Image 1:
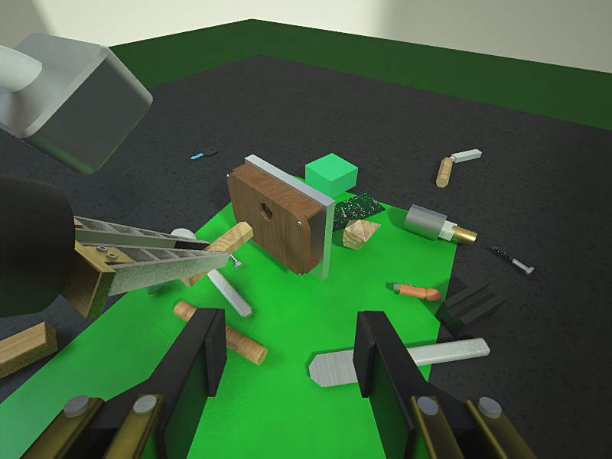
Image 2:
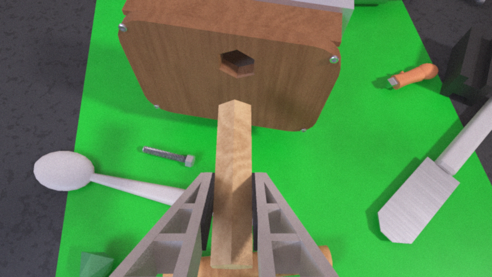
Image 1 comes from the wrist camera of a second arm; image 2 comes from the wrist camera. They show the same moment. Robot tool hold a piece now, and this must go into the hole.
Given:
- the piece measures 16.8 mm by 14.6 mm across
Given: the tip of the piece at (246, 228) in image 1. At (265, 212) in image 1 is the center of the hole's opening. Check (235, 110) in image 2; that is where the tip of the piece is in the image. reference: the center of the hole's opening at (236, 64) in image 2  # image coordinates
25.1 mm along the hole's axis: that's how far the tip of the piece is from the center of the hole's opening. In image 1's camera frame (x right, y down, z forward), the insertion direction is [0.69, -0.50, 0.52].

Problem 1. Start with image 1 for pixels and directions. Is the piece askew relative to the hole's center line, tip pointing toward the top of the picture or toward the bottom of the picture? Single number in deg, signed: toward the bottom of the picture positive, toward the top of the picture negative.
-5
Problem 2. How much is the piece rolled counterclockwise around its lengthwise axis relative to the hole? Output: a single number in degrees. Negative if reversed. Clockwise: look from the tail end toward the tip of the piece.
2
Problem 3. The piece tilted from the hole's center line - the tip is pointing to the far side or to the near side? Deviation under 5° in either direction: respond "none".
Far side
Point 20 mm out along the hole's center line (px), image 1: (248, 222)
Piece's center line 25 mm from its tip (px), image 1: (225, 245)
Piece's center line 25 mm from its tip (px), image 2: (234, 159)
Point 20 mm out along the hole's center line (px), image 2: (229, 98)
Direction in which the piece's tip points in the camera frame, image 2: [0.00, -0.88, 0.48]
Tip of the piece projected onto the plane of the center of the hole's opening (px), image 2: (244, 67)
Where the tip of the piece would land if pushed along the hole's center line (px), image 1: (268, 215)
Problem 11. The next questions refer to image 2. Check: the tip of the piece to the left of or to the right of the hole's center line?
Right
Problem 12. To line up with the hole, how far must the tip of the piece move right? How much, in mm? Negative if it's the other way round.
-4.0
